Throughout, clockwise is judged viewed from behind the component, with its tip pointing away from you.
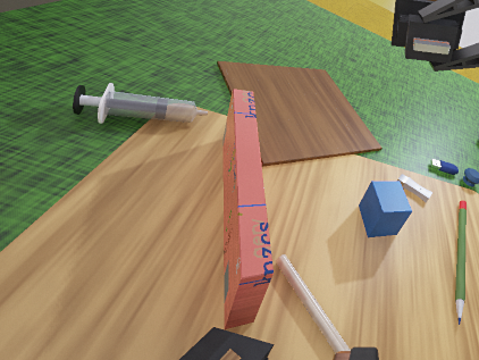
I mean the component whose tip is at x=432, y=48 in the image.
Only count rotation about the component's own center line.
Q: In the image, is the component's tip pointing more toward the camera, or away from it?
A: toward
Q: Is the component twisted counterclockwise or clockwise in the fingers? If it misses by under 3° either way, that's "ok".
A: counterclockwise
